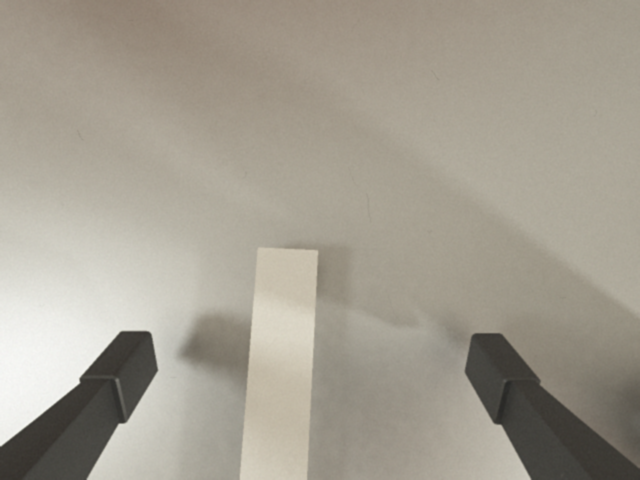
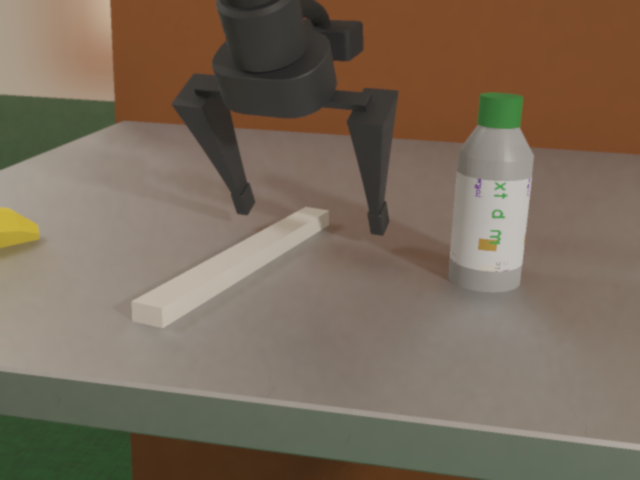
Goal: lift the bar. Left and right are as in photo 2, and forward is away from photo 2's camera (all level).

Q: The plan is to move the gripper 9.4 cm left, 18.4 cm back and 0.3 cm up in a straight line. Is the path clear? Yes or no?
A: Yes
